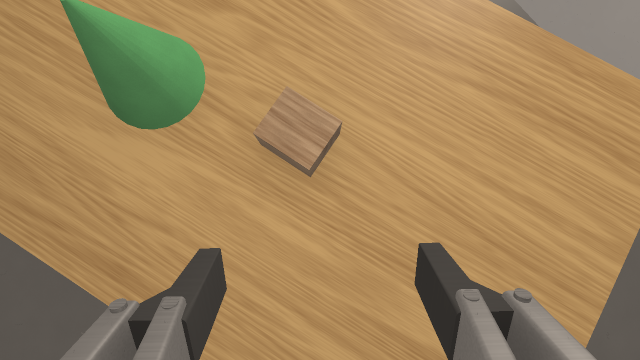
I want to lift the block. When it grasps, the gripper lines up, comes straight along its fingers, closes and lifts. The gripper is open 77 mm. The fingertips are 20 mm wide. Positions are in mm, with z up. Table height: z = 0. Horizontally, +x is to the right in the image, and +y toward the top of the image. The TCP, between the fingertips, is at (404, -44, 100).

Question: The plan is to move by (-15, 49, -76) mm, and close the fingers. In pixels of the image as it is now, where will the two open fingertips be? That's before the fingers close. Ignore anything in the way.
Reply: (238, 178) and (355, 175)

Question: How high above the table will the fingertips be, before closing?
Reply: 23 mm

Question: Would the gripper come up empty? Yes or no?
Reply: Yes

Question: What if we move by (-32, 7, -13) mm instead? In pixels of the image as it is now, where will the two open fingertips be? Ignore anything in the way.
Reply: (160, 250) and (334, 245)

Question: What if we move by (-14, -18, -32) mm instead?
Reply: (213, 300) and (370, 296)
